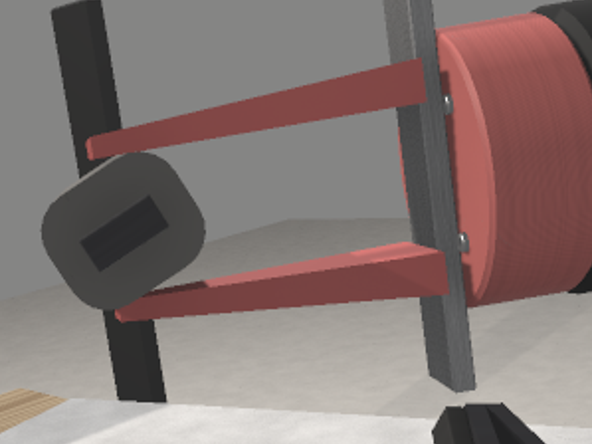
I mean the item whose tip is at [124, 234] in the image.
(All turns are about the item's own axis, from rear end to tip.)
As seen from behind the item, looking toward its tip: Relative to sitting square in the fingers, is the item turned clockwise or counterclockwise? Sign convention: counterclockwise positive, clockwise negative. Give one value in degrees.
-24
